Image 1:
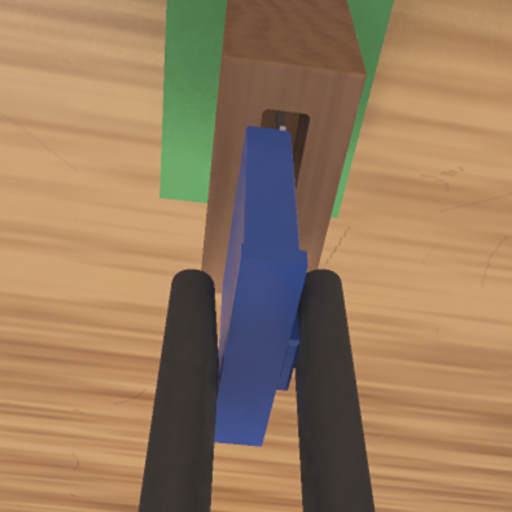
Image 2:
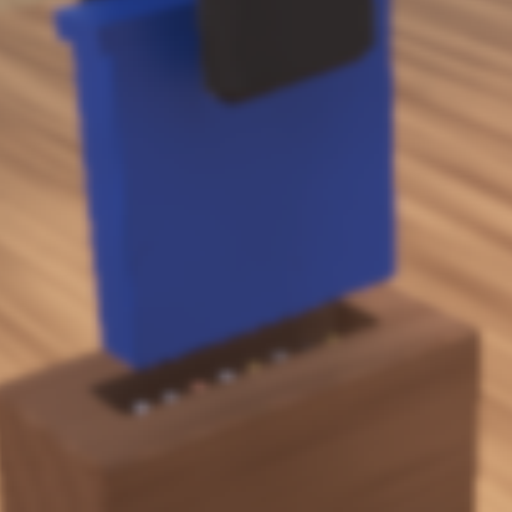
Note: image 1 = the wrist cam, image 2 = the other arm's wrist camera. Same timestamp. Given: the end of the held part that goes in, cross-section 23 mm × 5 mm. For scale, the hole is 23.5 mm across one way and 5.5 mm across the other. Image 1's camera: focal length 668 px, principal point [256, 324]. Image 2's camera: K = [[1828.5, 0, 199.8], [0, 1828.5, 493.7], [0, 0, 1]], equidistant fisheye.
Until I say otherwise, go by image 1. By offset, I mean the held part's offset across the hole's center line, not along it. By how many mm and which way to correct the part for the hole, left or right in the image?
2 mm right
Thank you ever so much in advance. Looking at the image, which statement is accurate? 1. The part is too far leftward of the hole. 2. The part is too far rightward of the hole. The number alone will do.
1
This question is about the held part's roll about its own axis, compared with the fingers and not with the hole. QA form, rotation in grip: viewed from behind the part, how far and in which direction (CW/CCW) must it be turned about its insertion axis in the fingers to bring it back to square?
8° CCW
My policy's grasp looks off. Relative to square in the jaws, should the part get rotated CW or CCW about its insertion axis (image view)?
CCW
